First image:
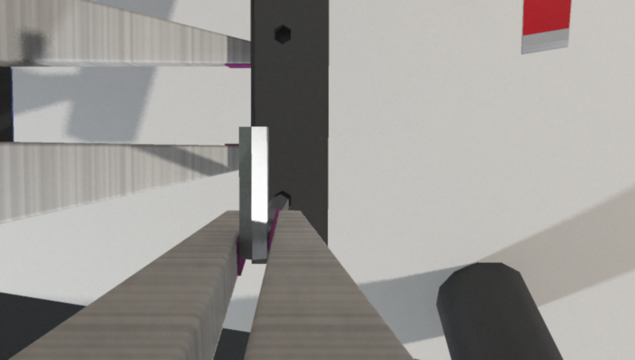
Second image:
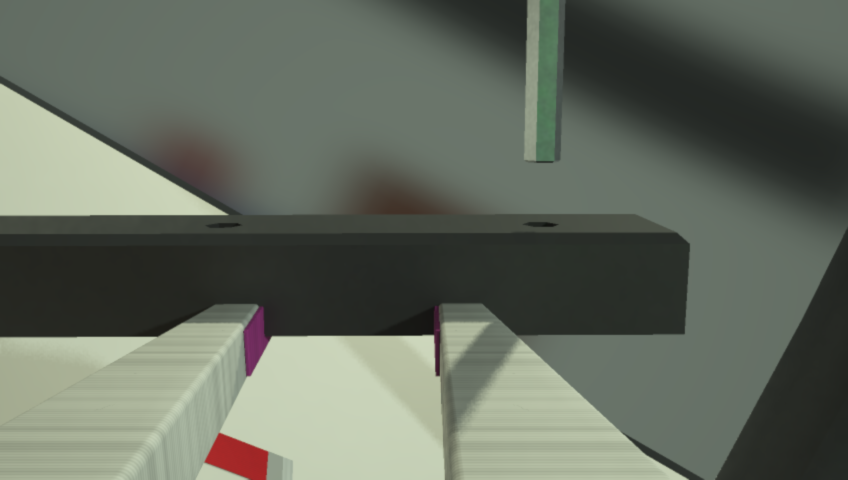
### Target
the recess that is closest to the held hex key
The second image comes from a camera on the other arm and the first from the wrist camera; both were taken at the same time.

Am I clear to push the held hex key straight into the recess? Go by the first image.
Yes. It's lined up and straight, so slide it straight in.
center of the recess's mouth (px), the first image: (282, 200)
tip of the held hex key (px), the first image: (280, 203)
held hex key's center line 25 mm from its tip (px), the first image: (272, 215)
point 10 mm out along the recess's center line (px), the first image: (280, 203)
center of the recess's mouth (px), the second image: (540, 224)
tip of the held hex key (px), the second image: (542, 162)
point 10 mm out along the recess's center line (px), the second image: (542, 164)
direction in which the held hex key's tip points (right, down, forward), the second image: [0.00, 0.99, 0.17]
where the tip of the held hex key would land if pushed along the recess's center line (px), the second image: (540, 224)
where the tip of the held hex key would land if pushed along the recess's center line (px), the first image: (282, 200)

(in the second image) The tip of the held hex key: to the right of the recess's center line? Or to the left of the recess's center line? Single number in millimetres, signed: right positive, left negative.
0
